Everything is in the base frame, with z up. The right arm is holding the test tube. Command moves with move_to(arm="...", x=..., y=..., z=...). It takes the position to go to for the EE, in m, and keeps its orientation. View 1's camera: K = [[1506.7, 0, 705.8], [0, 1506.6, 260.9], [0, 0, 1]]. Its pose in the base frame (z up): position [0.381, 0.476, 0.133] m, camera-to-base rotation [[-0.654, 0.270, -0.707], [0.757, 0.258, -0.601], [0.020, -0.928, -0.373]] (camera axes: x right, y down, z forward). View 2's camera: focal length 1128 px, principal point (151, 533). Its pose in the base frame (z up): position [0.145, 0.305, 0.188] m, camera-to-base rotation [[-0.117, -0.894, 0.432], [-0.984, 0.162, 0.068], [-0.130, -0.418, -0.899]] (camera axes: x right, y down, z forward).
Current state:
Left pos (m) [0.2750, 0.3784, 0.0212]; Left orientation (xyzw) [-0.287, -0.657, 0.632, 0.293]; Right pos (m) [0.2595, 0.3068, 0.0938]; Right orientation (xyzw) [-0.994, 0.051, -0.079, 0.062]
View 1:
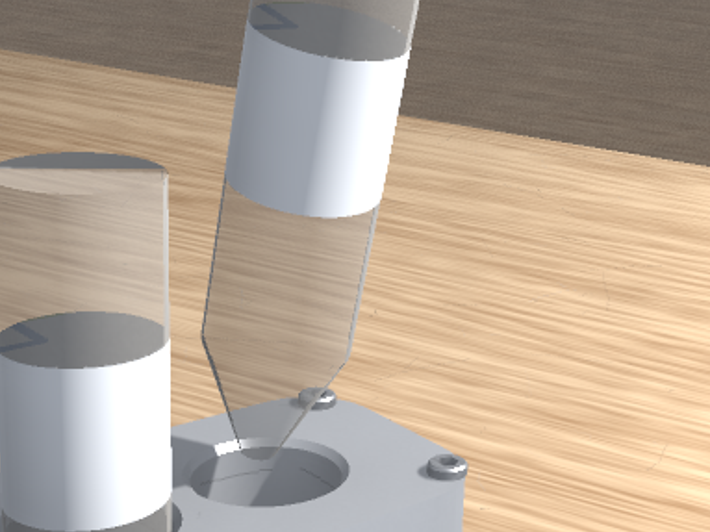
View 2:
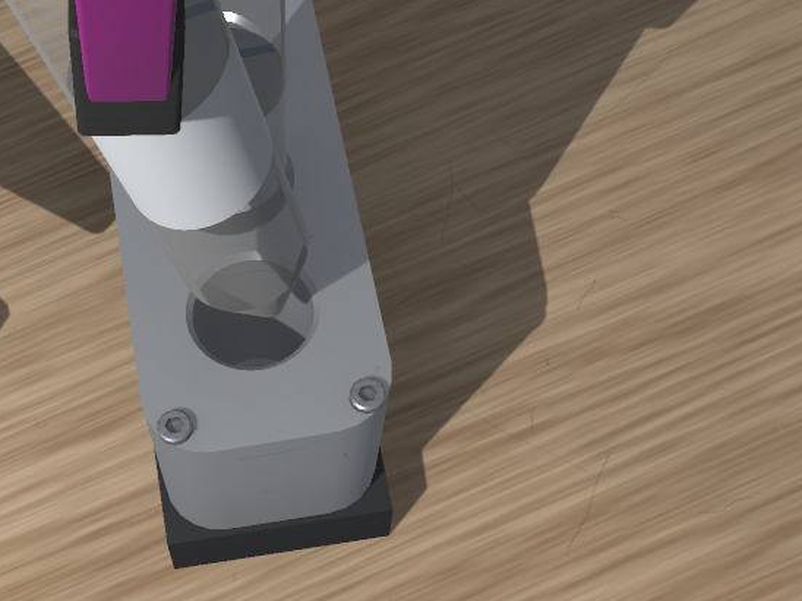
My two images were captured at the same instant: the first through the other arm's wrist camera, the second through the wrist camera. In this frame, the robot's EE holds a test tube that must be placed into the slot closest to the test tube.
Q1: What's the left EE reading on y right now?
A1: 0.3784 m
